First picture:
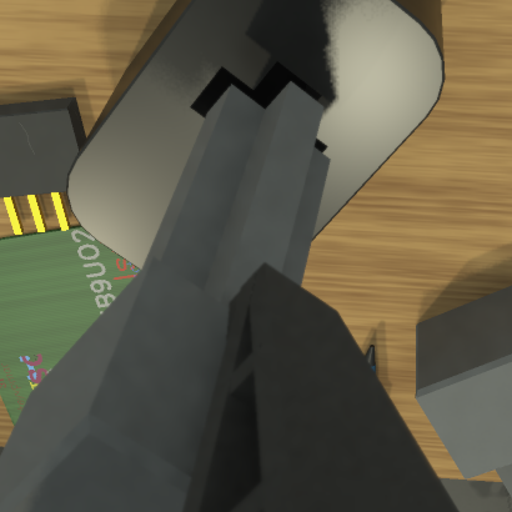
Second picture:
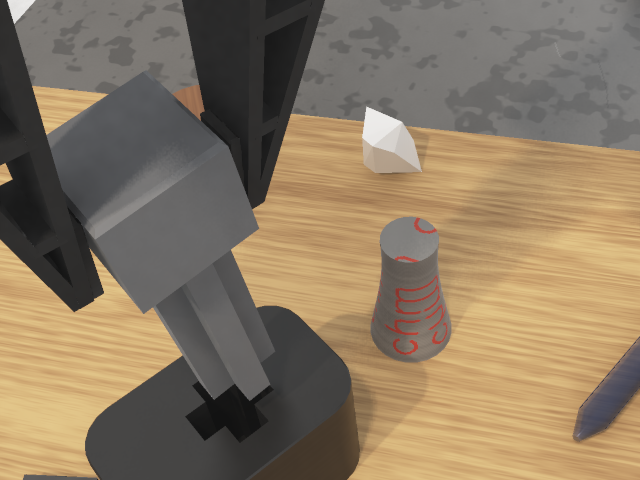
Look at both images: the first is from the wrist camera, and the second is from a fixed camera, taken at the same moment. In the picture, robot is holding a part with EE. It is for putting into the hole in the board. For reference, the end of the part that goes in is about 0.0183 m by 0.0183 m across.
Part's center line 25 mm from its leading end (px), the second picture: (209, 314)

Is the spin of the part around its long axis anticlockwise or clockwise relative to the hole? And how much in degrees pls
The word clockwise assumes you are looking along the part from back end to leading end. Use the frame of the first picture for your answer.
0.6 degrees clockwise

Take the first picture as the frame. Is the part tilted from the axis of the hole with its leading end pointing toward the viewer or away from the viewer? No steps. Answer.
Toward

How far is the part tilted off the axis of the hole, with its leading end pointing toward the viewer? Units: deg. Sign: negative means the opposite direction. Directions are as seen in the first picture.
5.7
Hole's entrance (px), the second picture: (229, 403)
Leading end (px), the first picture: (269, 136)
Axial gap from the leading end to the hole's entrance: 11.7 mm
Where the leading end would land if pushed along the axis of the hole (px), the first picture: (277, 104)
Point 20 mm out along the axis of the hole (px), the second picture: (214, 360)
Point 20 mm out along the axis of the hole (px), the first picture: (243, 184)
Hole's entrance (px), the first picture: (259, 127)
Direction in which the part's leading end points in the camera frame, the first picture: [0.15, -0.62, 0.77]

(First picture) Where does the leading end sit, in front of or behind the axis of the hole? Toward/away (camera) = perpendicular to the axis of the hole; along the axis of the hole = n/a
In front

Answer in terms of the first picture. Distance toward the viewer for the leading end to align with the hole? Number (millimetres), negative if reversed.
-4.5
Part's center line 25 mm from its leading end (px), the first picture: (238, 230)
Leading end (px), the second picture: (237, 366)
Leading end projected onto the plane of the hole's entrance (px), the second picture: (245, 391)

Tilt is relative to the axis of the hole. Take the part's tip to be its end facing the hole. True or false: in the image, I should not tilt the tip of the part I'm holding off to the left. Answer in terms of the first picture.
False
